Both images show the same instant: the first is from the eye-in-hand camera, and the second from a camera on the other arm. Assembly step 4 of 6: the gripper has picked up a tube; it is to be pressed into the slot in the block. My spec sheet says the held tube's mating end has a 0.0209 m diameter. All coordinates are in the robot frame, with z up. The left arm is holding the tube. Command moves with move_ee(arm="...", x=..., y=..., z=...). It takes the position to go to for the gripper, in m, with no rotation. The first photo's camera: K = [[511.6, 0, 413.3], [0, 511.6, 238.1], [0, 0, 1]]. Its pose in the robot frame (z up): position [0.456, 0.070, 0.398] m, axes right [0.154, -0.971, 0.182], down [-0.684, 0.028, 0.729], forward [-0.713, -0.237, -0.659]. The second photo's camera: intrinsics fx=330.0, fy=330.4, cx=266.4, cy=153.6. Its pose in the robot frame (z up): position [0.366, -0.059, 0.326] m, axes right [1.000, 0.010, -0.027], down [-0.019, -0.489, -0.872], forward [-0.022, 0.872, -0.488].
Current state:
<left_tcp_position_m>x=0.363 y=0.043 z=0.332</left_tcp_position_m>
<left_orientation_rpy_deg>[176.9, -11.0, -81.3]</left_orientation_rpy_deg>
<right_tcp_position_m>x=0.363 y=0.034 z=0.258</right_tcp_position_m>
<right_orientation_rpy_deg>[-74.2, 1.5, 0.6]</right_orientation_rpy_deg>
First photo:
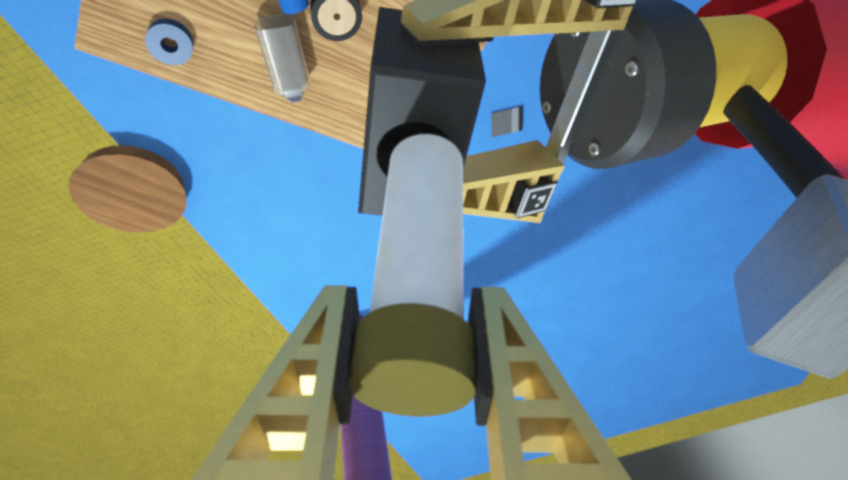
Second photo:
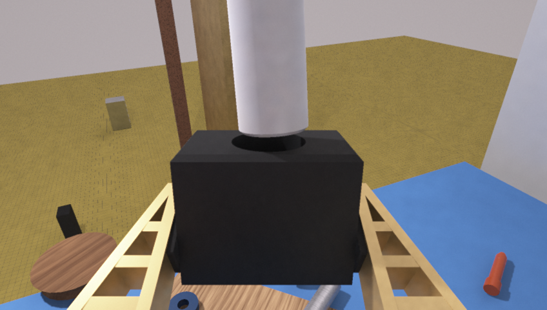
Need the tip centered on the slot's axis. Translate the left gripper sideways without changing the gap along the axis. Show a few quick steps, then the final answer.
Now at x=0.363 y=0.043 z=0.332
Move by x=-0.002 y=0.003 z=-0.001
x: 0.363 - 0.002 = 0.361
y: 0.043 + 0.003 = 0.046
z: 0.332 - 0.001 = 0.331
Answer: move_ee(arm="left", x=0.361, y=0.046, z=0.331)
